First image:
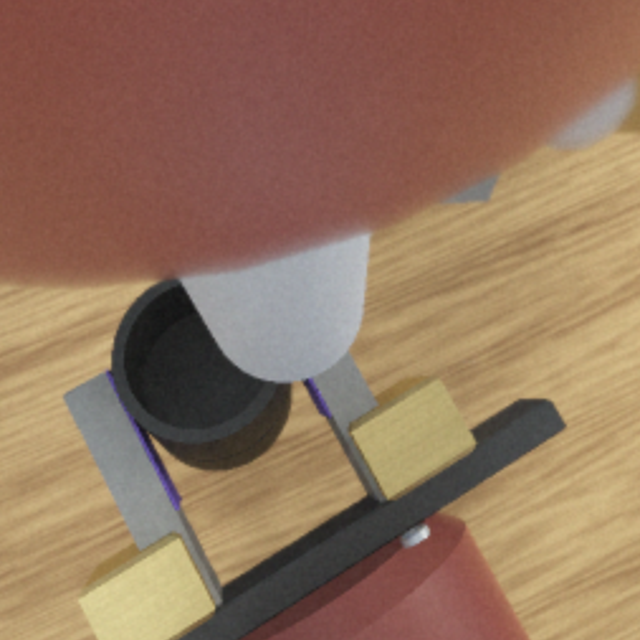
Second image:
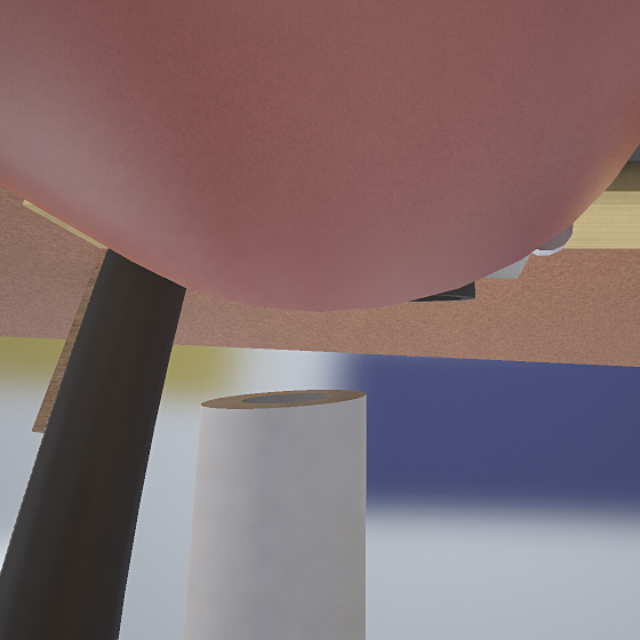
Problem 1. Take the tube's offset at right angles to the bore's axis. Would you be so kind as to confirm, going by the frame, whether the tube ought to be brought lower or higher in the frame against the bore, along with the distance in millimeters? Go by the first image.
Lower, 4.5 mm
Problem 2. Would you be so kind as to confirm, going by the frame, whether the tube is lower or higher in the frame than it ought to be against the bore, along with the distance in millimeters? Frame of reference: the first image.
Higher, 4.5 mm
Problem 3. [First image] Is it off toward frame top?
Yes
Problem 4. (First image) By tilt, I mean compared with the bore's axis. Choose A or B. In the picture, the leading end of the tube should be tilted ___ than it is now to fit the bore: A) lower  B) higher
A
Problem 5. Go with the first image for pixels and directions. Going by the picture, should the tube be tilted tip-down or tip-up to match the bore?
tip-down
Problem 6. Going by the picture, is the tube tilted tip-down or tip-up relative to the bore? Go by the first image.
tip-up
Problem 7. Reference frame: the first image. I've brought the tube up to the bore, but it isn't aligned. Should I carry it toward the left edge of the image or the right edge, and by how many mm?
The left edge, 15.6 mm
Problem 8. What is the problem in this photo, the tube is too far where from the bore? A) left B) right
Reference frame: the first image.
B
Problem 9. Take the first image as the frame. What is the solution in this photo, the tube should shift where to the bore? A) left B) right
A
